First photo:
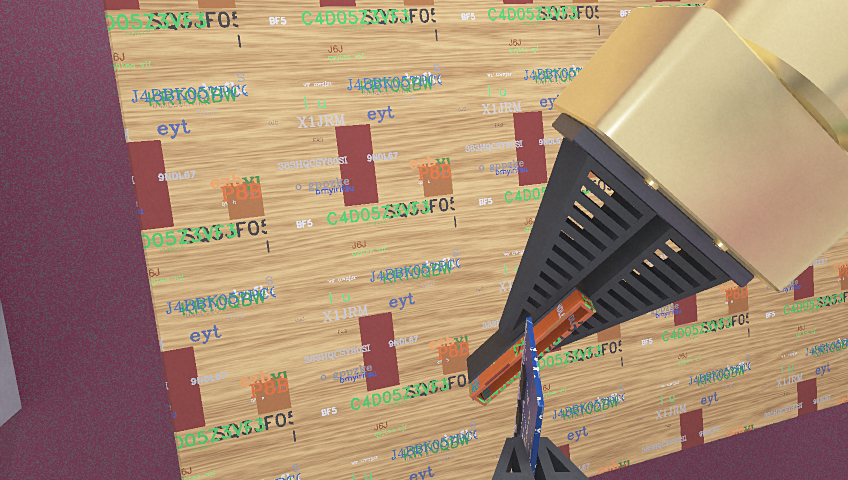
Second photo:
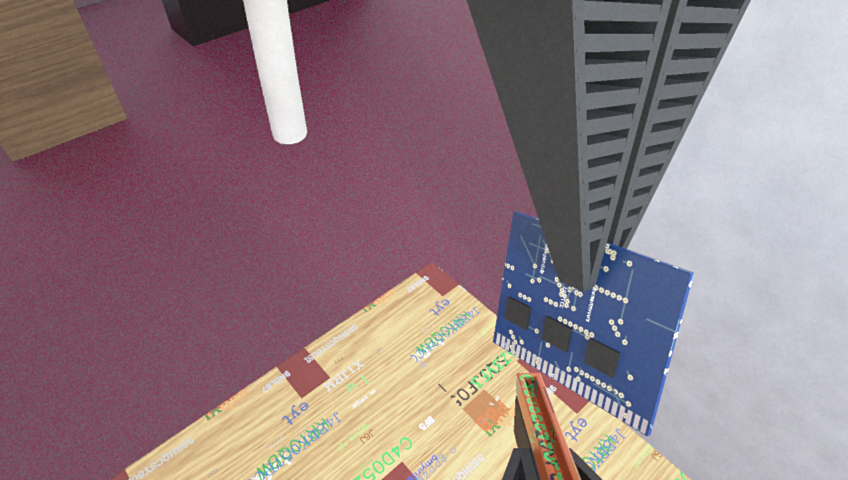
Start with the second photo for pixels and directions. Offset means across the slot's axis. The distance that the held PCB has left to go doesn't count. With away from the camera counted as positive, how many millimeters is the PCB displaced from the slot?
3.9 mm

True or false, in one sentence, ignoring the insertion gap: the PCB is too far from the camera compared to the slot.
True, it is too far from the camera.

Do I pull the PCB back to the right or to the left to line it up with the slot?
left

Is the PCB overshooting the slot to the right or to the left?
right

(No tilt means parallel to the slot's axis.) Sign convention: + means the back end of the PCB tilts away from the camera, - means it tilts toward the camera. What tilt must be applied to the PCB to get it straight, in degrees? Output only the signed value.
-2

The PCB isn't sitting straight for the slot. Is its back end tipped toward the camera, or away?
Away

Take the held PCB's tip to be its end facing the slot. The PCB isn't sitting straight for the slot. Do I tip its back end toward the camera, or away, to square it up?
Toward

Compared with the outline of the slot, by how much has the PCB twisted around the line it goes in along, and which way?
Anticlockwise, 38°.

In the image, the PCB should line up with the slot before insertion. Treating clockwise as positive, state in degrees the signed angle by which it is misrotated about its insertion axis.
-38°

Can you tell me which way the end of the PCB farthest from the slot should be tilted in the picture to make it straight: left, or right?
Left
